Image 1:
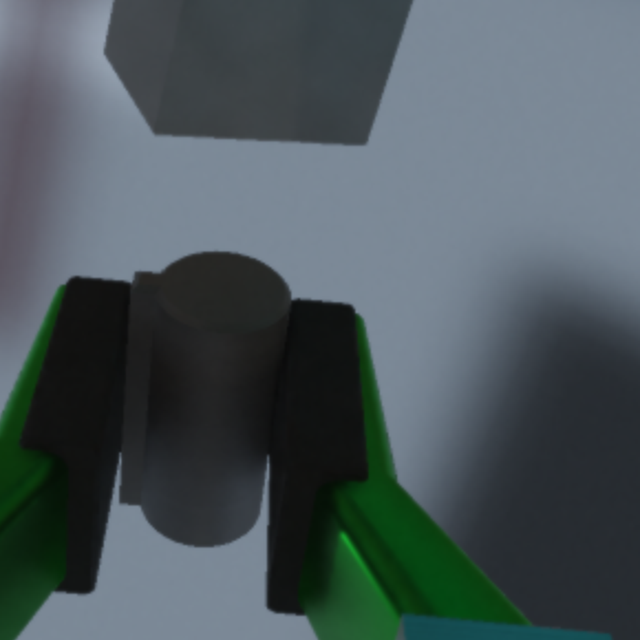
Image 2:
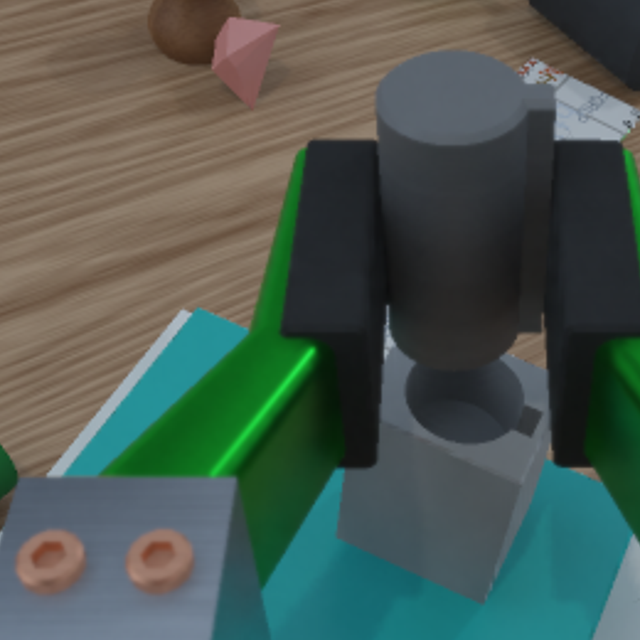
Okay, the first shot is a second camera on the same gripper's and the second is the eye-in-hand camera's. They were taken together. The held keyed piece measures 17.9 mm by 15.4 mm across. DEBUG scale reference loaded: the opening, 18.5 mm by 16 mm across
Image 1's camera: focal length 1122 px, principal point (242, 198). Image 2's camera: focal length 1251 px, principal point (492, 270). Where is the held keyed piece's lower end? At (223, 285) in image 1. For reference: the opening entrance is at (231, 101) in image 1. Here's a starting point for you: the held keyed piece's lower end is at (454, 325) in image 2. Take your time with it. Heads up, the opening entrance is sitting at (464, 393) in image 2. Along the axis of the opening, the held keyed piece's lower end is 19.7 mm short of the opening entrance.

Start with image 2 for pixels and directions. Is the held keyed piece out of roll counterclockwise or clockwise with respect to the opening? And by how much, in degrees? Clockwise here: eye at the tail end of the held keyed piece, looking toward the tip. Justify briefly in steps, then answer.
Across its tip, its midline runs from (384, 325) to (524, 325)
Matched to the opening, that would run from (391, 305) to (519, 345)
So it's rolled about 23° counterclockwise
Answer: Counterclockwise, 23°

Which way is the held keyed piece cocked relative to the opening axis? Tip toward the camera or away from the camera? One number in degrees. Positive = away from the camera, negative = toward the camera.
-2

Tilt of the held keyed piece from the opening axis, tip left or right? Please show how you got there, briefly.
Tip at (454, 325)
30 mm back along its center line: (453, 122)
If it were straight, that would be at (494, 135)
The difference has a component of 43.6 px left
At about 9.94 px/mm, that's 43.6 / 9.94 = 4.4 mm
Its tail end leans asin(4.4 / 30) = 8° that way, so its tip points right
Answer: Right

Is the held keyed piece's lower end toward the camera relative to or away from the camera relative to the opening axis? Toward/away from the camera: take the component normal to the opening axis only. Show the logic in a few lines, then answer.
Image 2: tip at (454, 325), opening at (464, 393)
Image 1: tip at (223, 285), opening at (231, 101)
Let g be the gap along the axis, d the offset away from image 2's camera, and s the offset to the right in image 2
s ≈ -3.1 mm
In image 2 it looks 7.5 mm out along the axis: 0.61 g + 0.79 d + 0.01 s = 7.5
In image 1 it looks 20.1 mm out along the axis: 0.93 g - 0.37 d + 0.08 s = 20.1
Solving: g = 19.6 mm, d = -5.6 mm
Answer: Toward

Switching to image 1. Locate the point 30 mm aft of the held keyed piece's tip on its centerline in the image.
(202, 481)

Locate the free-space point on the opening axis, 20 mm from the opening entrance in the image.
(191, 257)

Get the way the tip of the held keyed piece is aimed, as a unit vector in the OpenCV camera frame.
[0.10, -0.86, -0.51]

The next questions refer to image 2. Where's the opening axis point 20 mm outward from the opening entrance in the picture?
(488, 295)

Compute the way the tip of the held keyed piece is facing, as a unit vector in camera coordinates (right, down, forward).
[-0.02, 0.71, 0.70]

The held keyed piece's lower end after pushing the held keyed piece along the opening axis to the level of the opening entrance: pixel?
(434, 422)

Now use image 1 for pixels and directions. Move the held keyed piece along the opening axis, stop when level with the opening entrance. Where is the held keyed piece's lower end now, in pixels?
(267, 128)

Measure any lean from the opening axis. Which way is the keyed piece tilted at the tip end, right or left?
Left

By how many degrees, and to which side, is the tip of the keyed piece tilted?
8° to the left

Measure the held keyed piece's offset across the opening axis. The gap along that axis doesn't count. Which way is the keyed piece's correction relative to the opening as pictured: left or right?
Left
